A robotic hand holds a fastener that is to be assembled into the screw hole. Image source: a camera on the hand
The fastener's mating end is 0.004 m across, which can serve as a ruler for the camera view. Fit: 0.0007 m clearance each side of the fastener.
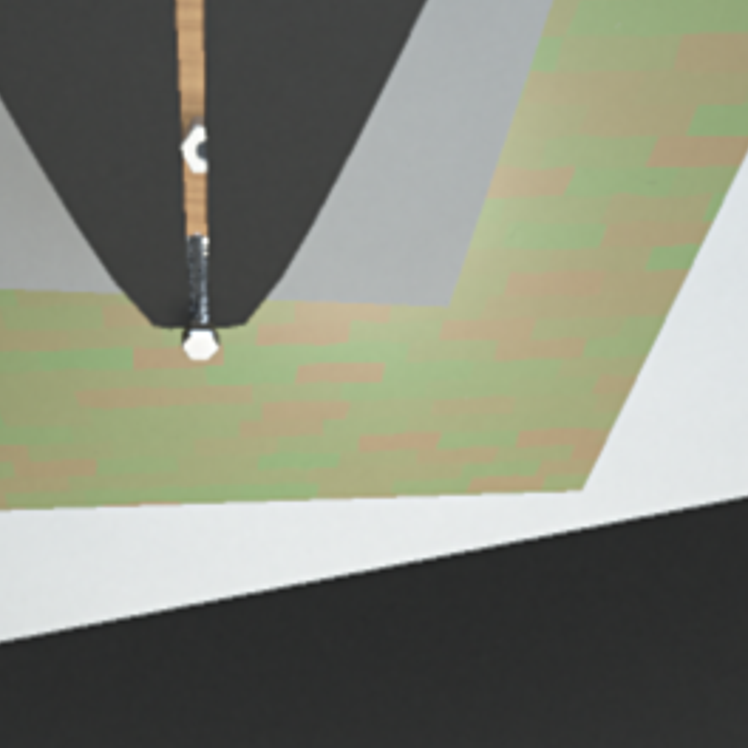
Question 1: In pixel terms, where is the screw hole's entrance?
[207, 151]
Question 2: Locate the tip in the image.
[197, 240]
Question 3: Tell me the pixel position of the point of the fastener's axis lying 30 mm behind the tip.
[200, 339]
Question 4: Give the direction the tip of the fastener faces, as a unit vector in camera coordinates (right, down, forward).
[-0.06, -0.77, 0.64]
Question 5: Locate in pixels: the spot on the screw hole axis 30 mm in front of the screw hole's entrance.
[211, 228]
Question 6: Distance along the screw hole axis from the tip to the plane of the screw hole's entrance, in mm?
34.4 mm
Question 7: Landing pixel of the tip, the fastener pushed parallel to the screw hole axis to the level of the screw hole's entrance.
[194, 150]
